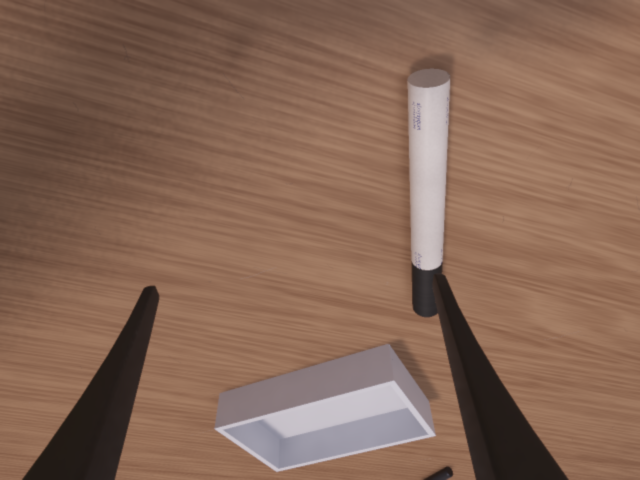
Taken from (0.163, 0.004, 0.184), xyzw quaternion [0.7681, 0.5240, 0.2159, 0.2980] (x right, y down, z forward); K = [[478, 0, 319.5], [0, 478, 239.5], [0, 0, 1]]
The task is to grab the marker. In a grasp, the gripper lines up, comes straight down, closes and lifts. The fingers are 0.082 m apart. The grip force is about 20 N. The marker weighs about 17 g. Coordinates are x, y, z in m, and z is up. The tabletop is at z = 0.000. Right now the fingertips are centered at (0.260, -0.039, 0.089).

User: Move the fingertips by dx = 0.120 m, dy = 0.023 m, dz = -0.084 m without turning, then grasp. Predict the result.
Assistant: It's held firmly, and lifts cleanly.

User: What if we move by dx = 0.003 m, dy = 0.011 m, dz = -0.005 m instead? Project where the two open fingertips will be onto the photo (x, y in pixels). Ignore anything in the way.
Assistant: (197, 275) and (466, 264)

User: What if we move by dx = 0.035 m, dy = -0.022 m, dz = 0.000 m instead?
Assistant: (162, 365) and (392, 356)
